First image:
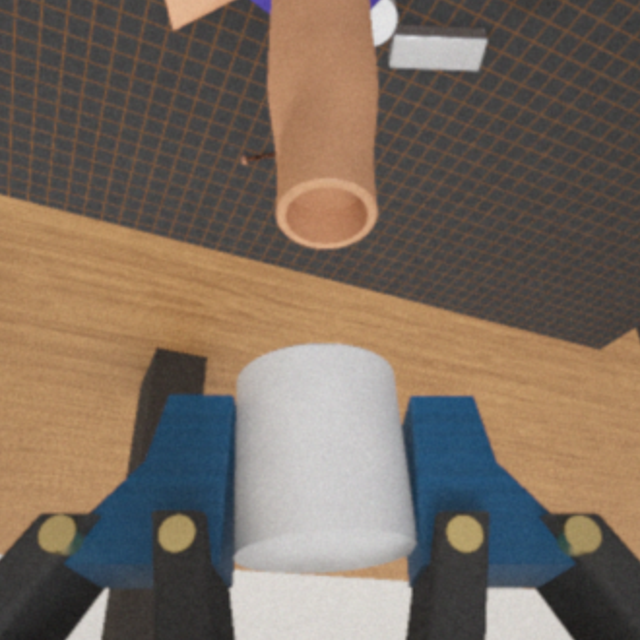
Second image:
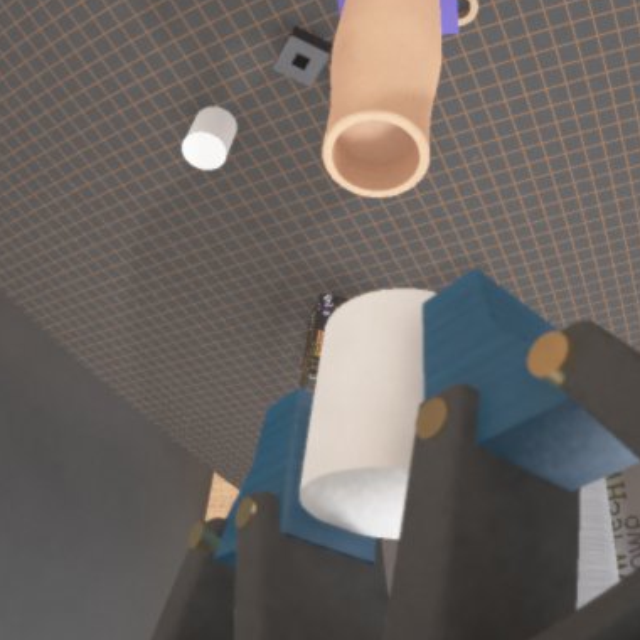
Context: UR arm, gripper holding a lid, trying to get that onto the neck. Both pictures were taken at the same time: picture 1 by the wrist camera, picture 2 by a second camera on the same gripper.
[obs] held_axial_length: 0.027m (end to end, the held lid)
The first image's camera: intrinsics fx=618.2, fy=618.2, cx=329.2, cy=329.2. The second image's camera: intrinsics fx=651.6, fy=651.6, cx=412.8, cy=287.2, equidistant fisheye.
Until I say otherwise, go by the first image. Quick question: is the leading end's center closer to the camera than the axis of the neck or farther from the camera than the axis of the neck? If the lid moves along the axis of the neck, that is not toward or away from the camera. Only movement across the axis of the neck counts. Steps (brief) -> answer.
The first image: leading end at (315, 382), neck at (326, 217)
The second image: leading end at (408, 342), neck at (375, 156)
Let g be the gap along the axis, d the offset away from the first image's camera, and s the offset to the right in the first image
s ≈ -2.8 mm
In the first image it looks 26.8 mm out along the axis: 0.74 g + 0.68 d + 0.01 s = 26.8
In the second image it looks 27.5 mm out along the axis: 0.59 g - 0.48 d + 0.65 s = 27.5
Solving: g = 43.4 mm, d = -7.8 mm
=> Closer
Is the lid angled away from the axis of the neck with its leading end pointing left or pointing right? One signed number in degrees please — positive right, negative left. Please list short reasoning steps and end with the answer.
Leading end at (315, 382)
20 mm back along its center line: (323, 503)
If it were straight, that would be at (317, 503)
The difference has a component of 6.0 px right
At about 6.77 px/mm, that's 6.0 / 6.77 = 0.9 mm
Its back end leans asin(0.9 / 20) = 3° that way, so its leading end points left
=> -3
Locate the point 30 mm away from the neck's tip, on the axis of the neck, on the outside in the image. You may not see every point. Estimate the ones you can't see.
(330, 337)
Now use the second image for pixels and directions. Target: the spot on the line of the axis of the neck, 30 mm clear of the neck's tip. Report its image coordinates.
(364, 264)
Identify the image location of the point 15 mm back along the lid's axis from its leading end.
(402, 427)
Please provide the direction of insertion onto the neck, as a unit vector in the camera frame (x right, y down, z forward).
[0.02, -0.74, 0.68]
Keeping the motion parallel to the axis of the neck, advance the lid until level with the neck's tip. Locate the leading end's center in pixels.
(413, 170)
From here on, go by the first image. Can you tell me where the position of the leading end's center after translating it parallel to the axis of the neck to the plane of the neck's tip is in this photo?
(312, 191)
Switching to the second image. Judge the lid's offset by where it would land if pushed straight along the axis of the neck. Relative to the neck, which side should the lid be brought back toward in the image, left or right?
Left
